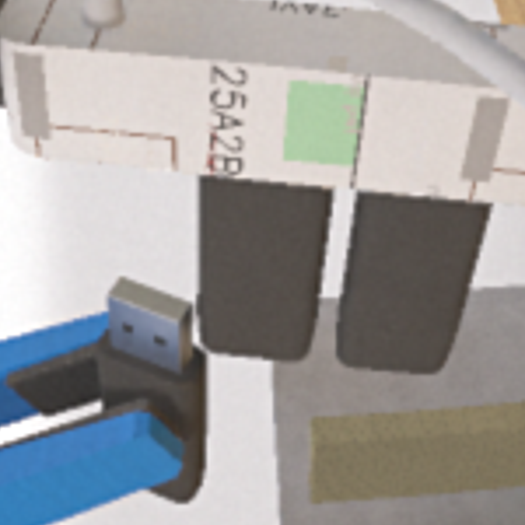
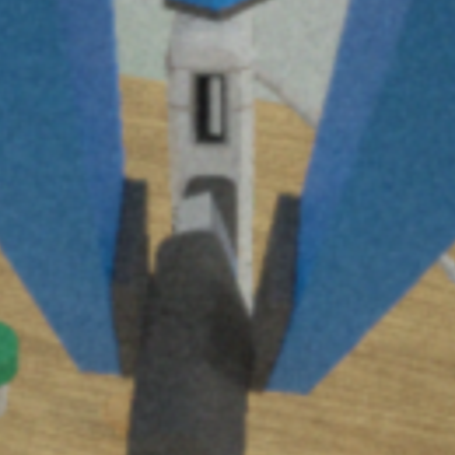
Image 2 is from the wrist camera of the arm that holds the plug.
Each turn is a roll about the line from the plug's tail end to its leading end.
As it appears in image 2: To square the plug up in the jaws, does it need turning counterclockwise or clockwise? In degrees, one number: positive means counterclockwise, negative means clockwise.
-24
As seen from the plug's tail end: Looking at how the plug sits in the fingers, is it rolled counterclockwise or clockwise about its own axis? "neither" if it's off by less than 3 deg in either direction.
counterclockwise
